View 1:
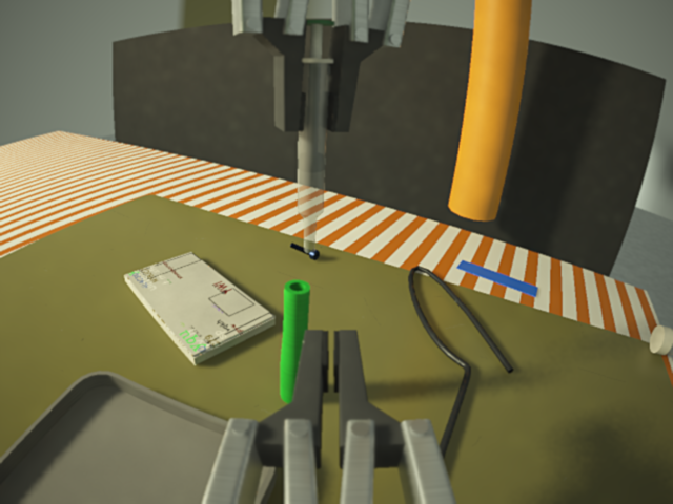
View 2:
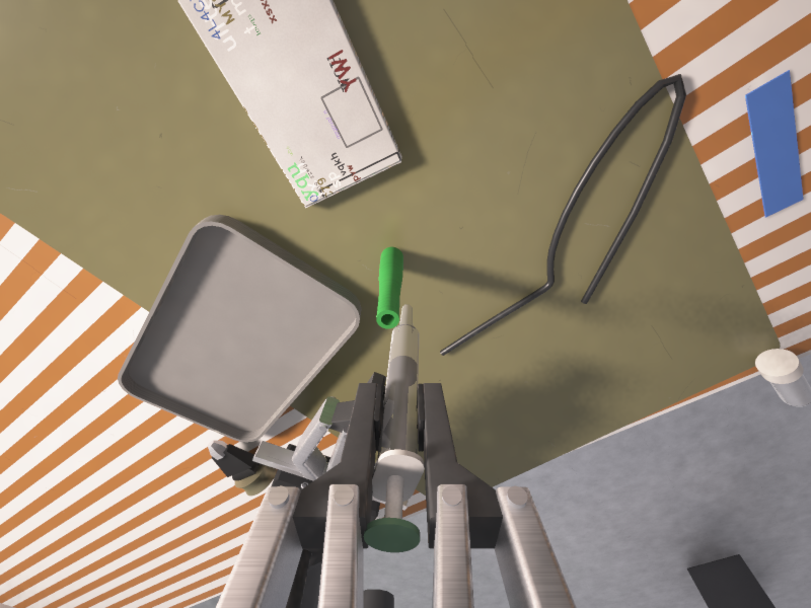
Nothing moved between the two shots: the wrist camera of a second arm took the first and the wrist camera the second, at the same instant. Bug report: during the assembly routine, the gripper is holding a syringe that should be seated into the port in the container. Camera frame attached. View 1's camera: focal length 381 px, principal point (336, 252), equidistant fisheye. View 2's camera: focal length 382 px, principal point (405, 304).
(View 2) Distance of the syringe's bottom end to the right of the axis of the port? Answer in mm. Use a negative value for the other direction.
+9.0
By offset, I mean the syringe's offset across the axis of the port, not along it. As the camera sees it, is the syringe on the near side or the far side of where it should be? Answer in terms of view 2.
the near side
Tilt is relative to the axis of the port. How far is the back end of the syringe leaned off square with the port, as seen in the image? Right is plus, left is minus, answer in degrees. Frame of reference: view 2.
-2°
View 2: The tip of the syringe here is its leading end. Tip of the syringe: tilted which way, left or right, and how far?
2° to the right
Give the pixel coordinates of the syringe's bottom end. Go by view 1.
(309, 250)
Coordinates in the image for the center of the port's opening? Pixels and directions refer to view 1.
(297, 286)
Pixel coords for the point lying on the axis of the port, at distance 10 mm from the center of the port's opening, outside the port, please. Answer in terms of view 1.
(298, 266)
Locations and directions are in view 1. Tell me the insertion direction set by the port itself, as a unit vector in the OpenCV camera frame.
[-0.09, 0.88, 0.46]
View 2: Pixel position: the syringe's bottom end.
(407, 308)
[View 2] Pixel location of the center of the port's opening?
(387, 319)
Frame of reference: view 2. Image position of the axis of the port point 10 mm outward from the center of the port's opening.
(387, 331)
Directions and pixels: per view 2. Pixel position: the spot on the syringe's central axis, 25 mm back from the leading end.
(405, 343)
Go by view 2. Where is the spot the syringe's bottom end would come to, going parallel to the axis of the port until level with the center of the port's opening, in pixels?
(407, 297)
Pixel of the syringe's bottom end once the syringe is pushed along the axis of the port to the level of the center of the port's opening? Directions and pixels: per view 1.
(308, 269)
